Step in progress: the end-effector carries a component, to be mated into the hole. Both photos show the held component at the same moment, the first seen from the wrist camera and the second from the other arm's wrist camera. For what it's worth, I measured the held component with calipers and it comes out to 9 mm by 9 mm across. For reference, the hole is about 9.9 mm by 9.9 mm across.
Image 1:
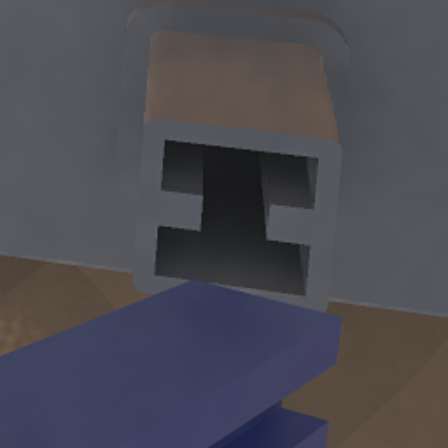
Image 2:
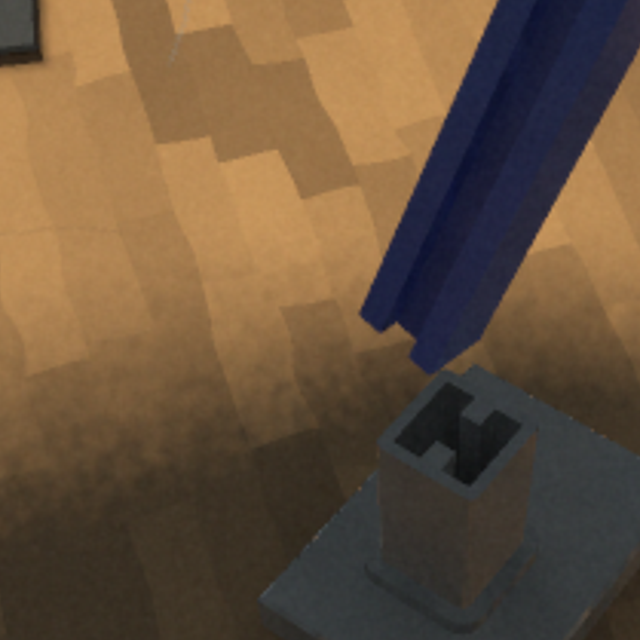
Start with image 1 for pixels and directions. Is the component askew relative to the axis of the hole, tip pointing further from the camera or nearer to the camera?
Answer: Further
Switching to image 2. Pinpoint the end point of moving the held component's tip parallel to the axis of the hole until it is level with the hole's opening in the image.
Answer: (418, 422)
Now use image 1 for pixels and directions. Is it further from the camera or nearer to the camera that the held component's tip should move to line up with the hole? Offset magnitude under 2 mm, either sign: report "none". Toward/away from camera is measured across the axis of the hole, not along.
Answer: Nearer
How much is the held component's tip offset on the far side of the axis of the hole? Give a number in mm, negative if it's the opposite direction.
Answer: 4.3
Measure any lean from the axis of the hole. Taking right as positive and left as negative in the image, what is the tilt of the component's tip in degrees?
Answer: 16°
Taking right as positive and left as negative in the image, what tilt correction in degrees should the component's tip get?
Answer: -16°
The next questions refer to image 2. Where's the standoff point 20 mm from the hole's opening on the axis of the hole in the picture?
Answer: (465, 291)
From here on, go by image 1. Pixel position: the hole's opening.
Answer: (234, 217)
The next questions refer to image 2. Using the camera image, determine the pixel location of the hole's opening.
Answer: (458, 433)
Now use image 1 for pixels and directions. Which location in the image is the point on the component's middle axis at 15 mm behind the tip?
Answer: (178, 416)
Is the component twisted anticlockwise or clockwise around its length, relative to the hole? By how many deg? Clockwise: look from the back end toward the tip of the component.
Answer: 1° clockwise
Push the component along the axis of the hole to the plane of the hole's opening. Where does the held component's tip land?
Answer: (250, 277)
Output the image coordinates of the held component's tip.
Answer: (256, 371)
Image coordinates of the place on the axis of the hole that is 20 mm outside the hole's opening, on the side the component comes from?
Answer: (242, 350)
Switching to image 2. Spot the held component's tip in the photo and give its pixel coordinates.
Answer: (419, 327)
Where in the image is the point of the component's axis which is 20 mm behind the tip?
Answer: (509, 147)
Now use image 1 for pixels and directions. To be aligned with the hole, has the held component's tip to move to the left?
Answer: Yes
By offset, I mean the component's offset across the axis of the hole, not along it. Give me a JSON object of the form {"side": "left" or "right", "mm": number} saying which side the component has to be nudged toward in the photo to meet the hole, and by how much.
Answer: {"side": "left", "mm": 0.7}
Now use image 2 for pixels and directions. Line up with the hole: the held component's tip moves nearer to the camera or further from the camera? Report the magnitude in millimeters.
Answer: 1.3 mm nearer
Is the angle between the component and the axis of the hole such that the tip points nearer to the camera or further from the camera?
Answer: Nearer
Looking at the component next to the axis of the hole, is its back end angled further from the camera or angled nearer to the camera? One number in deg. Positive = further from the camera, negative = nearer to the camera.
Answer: 8
